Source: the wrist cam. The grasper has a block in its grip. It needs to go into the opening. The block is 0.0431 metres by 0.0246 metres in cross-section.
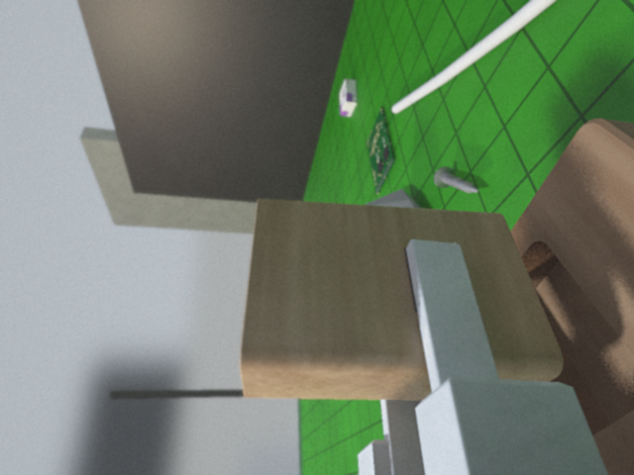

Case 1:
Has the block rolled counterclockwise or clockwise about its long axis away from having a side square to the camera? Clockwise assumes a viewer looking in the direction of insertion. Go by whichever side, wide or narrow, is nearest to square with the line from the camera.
Counterclockwise
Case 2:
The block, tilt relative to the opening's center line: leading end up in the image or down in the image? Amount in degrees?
0°
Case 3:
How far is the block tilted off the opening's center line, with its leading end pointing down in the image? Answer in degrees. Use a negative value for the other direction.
0
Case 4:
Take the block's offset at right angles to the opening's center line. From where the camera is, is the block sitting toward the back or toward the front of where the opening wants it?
back
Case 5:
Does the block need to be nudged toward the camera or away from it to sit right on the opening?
Toward it
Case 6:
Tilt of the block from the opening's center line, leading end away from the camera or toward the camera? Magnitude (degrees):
6° toward
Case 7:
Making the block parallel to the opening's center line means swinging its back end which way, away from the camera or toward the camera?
Toward
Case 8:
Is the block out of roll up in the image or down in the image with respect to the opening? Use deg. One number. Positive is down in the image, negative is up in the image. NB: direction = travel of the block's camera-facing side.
9
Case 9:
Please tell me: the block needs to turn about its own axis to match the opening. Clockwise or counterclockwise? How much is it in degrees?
9° counterclockwise
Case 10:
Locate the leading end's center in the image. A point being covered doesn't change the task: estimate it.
x=504, y=302
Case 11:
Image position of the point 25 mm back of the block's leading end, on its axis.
x=407, y=298
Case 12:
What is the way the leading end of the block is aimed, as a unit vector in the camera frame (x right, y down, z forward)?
[0.99, 0.05, 0.09]
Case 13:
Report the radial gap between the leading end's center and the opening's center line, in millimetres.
7.2
